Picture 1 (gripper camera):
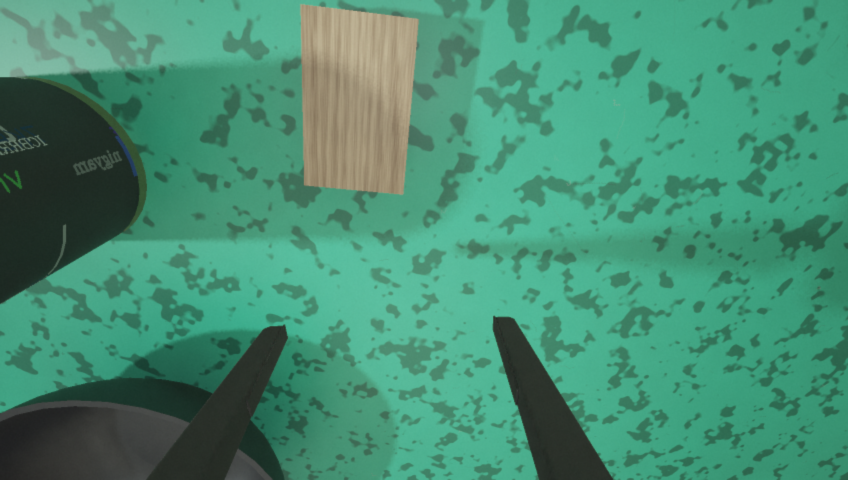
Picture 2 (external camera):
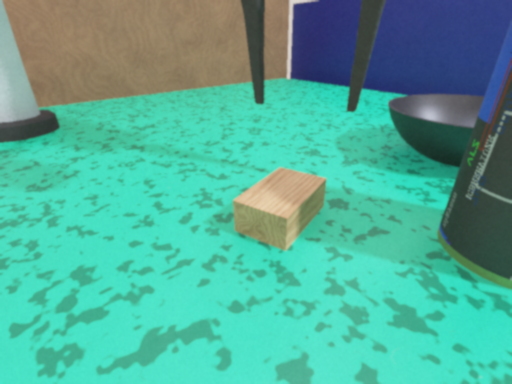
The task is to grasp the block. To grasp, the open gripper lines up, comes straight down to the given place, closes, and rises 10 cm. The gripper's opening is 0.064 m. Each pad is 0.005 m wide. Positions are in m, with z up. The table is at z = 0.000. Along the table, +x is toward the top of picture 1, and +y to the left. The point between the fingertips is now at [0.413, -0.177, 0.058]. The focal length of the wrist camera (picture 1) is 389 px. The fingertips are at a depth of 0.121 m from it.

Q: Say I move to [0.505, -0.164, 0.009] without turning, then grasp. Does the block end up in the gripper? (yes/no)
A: no
